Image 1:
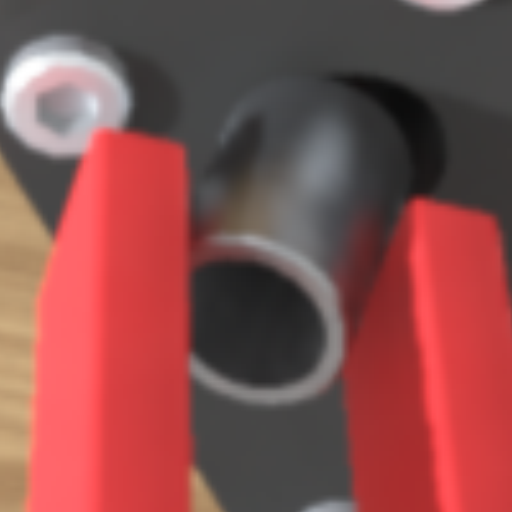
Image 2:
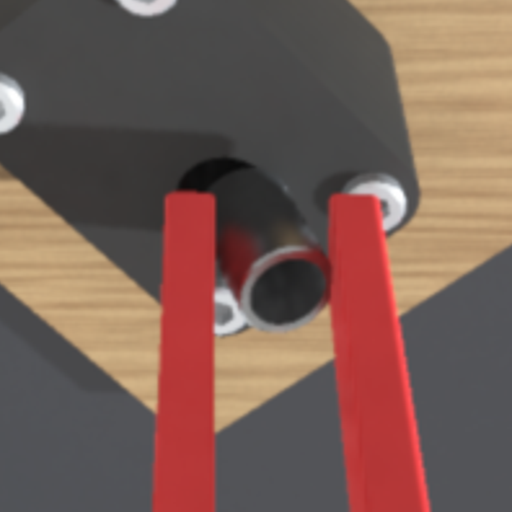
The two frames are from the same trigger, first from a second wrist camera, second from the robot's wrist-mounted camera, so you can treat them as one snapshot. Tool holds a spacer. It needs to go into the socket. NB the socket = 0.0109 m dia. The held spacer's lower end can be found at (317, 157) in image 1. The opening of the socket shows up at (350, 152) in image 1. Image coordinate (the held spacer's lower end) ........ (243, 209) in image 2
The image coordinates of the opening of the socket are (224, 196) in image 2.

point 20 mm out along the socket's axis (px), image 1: (375, 404)
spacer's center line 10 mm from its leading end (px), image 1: (272, 267)
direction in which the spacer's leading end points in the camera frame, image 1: [0.31, -0.39, 0.86]
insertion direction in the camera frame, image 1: [0.03, -0.43, 0.90]
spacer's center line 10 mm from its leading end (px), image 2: (272, 264)
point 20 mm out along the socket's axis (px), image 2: (225, 324)
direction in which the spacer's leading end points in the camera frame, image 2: [-0.25, -0.37, 0.89]
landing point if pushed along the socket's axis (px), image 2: (243, 200)
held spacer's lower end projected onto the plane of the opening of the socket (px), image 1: (316, 138)
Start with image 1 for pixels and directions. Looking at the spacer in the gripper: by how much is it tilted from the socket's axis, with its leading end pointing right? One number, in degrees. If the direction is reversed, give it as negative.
16
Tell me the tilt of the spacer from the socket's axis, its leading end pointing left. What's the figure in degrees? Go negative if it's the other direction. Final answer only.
-16
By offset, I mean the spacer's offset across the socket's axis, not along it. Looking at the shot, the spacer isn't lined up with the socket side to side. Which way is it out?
Left
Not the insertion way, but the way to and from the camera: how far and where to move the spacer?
1.1 mm farther from the camera
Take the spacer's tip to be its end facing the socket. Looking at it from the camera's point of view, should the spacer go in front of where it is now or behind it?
behind
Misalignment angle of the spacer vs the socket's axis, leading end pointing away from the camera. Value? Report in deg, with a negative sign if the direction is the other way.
3
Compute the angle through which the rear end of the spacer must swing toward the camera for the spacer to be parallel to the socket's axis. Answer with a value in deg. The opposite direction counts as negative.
-3
